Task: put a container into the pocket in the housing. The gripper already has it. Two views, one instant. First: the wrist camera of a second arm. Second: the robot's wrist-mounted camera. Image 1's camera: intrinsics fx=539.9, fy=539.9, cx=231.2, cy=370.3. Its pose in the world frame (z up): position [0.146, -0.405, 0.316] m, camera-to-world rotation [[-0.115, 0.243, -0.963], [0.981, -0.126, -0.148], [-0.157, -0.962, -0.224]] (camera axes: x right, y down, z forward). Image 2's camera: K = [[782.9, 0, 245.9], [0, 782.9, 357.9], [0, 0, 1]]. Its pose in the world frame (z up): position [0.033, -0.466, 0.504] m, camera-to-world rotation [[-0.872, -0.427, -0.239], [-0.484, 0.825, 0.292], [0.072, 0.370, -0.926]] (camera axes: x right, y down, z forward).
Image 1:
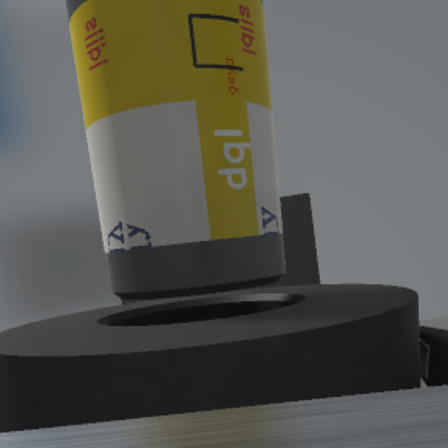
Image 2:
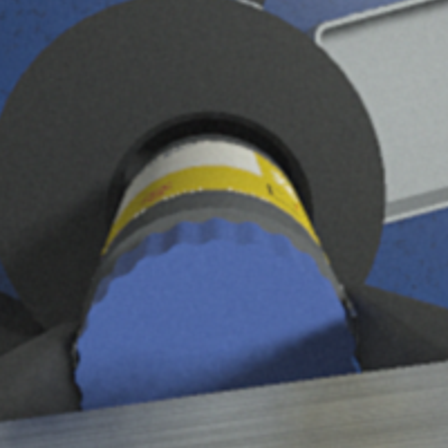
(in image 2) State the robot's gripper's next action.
It's lined up and straight, so push it straight in.

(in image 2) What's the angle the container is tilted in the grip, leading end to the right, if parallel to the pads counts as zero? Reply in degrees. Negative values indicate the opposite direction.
0
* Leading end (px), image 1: (199, 288)
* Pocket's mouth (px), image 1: (201, 307)
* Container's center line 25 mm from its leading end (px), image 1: (187, 187)
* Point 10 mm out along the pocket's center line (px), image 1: (197, 268)
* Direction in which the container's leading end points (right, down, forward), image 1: [0.11, 0.97, 0.22]
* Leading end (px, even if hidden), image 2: (210, 224)
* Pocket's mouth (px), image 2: (210, 219)
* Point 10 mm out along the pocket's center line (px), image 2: (210, 229)
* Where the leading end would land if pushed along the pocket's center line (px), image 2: (210, 219)
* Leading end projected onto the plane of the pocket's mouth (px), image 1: (202, 307)
